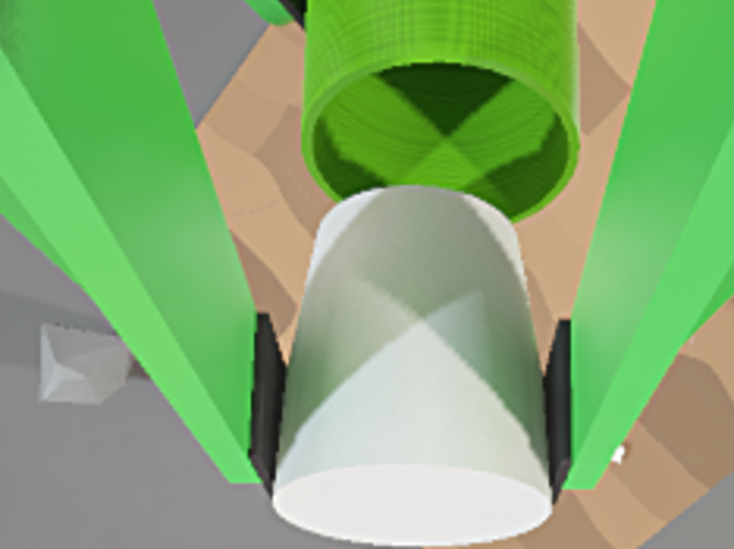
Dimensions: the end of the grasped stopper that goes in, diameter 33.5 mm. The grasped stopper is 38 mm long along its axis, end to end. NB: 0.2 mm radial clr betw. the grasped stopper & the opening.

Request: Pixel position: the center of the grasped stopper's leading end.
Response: [418, 247]
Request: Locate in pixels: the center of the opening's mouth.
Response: [440, 157]
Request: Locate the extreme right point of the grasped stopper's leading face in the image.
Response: [517, 250]
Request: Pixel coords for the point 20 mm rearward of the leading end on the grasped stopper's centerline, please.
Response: [415, 384]
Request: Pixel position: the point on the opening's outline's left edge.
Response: [312, 152]
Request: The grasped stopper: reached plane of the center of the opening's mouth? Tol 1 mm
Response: no
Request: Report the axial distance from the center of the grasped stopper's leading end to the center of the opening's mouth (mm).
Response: 9.3 mm
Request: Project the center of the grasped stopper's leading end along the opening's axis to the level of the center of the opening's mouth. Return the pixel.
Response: [419, 186]
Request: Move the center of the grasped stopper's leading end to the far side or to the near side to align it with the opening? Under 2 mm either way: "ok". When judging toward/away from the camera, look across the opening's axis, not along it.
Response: near side
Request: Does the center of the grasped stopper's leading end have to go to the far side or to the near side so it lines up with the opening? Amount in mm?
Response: near side, 6.4 mm
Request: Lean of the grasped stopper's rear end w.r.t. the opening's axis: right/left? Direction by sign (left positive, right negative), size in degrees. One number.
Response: 0
